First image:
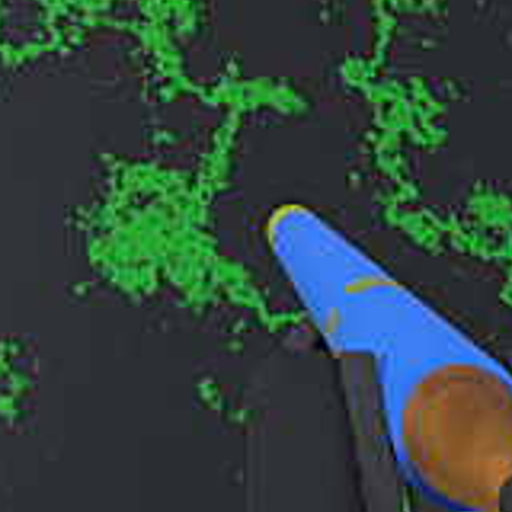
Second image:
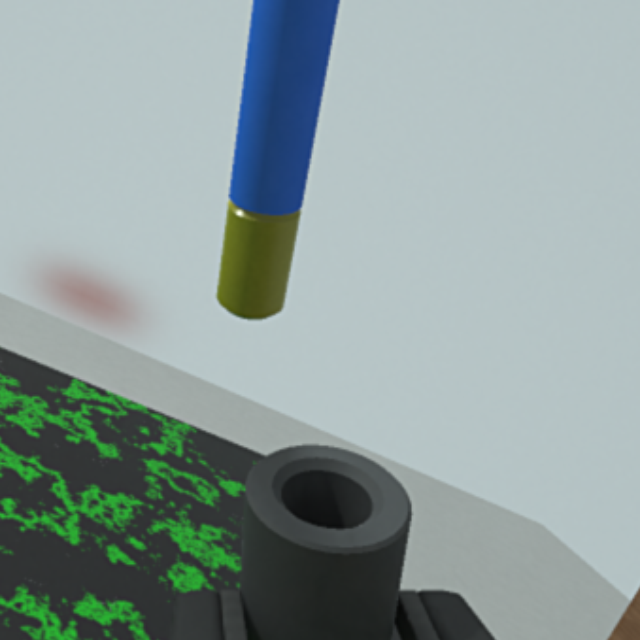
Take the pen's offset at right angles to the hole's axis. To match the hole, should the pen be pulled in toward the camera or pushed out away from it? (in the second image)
Pulled in
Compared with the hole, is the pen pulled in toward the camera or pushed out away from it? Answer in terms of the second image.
Pushed out
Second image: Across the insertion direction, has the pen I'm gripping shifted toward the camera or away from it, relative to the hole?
It has shifted away from the camera.
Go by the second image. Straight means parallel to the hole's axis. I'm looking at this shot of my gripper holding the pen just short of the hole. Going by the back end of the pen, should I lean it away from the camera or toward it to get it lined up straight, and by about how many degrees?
Away from the camera, 8.1°
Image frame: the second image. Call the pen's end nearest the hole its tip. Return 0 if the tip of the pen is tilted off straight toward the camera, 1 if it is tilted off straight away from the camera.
1
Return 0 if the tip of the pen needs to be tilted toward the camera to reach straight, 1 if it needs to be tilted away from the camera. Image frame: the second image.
0
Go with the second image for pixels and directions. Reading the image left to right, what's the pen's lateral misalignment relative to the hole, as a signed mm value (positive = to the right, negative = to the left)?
-10.6 mm
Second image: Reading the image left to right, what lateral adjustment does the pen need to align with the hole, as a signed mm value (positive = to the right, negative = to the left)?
+10.6 mm
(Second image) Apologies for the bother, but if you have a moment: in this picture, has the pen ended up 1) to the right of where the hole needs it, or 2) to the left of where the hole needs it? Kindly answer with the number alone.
2
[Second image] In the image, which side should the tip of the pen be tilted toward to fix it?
Right
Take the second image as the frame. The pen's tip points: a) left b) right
a
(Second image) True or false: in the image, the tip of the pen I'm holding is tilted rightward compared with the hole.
False
